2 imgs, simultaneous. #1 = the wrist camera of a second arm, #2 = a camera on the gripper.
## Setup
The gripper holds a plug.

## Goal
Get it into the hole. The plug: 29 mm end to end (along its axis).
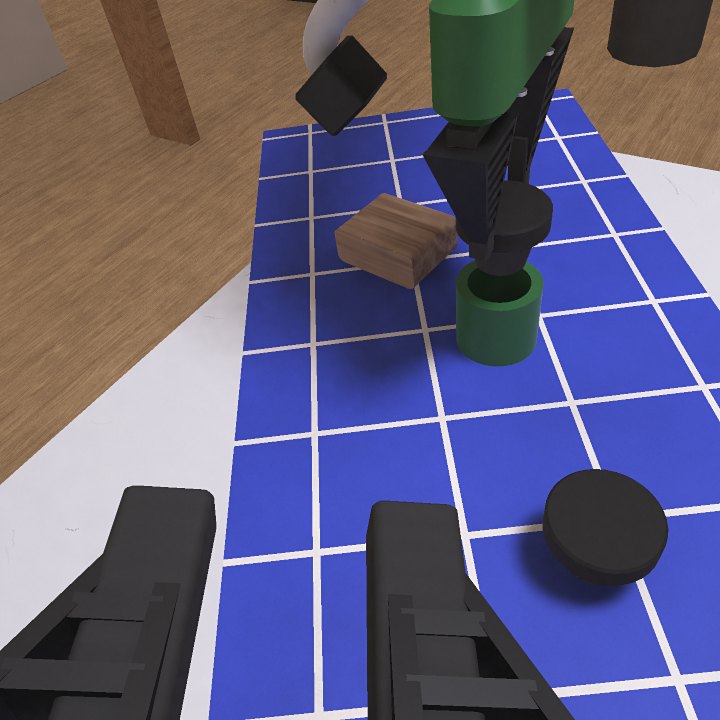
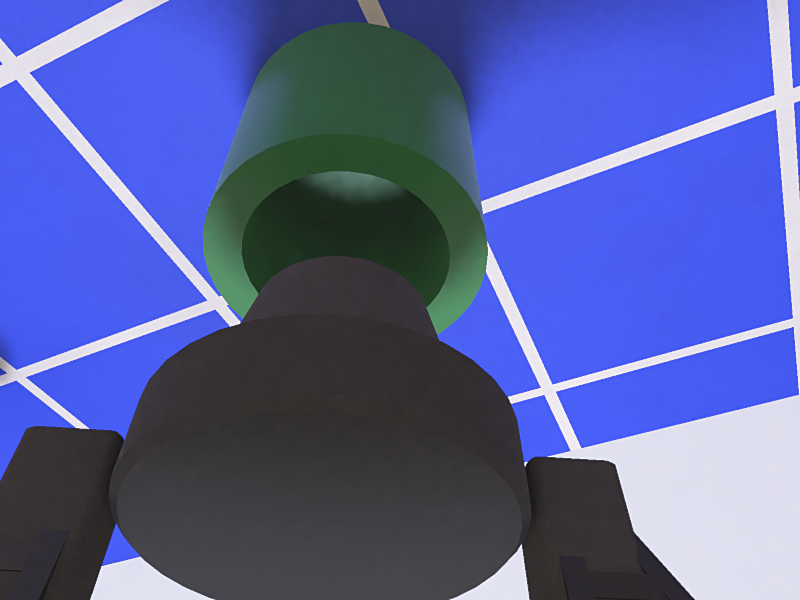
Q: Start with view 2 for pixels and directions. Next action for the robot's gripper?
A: It's lined up and straight, so guide it straight in.

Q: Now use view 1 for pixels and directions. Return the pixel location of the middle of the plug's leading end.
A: (500, 260)

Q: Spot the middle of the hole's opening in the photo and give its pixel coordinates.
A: (499, 281)

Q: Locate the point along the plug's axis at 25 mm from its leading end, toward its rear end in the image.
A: (503, 213)

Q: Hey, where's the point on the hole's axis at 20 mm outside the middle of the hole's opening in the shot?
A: (501, 247)

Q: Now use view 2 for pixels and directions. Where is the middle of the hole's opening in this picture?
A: (346, 261)

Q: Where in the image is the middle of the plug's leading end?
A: (341, 324)

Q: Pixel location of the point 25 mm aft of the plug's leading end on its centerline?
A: (325, 497)

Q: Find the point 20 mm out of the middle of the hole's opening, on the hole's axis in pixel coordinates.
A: (336, 366)

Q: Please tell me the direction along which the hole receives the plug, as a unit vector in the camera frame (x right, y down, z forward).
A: [0.00, -0.67, 0.74]

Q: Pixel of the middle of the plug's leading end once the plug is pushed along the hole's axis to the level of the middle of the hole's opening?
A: (347, 261)

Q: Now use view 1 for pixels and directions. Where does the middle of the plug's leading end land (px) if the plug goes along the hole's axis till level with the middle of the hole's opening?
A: (499, 281)

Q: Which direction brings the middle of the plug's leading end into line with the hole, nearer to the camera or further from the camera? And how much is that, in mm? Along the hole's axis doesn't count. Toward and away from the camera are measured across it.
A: Nearer, 0.1 mm
